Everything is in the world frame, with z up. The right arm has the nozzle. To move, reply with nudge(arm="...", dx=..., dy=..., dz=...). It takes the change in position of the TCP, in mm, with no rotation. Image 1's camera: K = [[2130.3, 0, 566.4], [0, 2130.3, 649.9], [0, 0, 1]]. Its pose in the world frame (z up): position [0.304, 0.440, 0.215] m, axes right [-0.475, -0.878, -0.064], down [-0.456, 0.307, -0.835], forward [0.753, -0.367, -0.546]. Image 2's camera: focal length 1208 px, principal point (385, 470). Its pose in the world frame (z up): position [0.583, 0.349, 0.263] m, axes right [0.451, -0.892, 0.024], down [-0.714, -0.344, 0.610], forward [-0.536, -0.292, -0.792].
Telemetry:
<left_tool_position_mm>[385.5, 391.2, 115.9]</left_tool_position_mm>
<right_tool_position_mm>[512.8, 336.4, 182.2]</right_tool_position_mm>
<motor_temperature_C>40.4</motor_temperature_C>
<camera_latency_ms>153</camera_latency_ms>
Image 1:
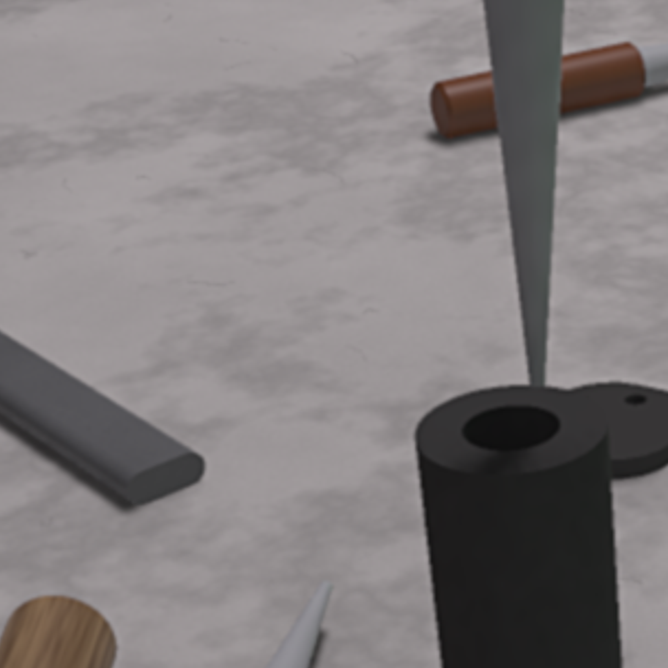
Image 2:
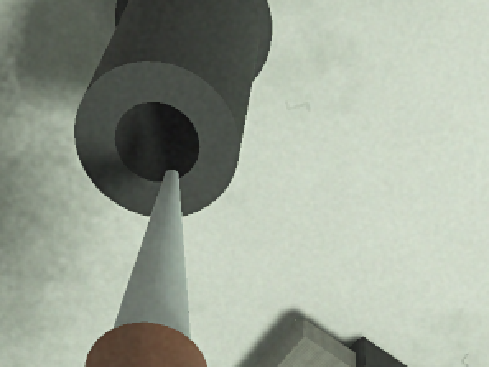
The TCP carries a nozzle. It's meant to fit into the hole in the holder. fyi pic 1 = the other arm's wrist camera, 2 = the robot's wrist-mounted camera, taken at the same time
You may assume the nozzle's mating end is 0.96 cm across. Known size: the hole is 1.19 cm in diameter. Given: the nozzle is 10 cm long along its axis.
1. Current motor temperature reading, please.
40.4 C
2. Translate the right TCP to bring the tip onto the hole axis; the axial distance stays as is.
nudge(arm="right", dx=1.3, dy=3.3, dz=0.0)
